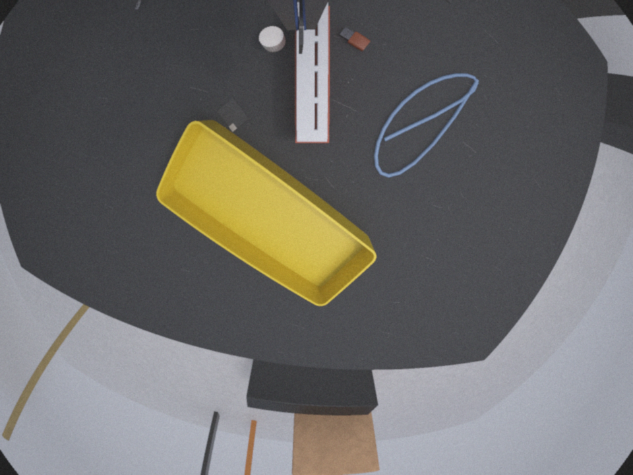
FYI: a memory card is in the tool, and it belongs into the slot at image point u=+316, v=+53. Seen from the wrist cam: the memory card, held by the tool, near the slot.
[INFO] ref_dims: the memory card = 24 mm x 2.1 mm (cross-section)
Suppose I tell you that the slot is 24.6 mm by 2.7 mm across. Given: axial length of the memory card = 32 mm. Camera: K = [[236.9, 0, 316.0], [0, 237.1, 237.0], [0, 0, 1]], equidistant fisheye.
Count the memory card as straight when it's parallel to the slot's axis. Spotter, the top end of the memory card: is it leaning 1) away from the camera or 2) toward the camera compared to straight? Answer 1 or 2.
2
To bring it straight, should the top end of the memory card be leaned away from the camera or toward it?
Lean it 8 degrees away from the camera.
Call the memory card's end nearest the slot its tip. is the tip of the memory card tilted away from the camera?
yes
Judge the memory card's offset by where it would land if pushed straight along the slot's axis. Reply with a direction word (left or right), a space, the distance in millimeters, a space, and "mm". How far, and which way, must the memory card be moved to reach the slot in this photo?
right 10.1 mm
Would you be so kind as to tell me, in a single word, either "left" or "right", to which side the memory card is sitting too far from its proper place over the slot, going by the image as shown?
left
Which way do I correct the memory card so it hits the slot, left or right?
right
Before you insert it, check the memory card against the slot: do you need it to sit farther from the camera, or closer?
Farther
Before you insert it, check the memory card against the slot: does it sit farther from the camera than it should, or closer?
Closer
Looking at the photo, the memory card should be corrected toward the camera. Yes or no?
No
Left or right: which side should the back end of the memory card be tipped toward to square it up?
Left
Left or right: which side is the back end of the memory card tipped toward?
Right
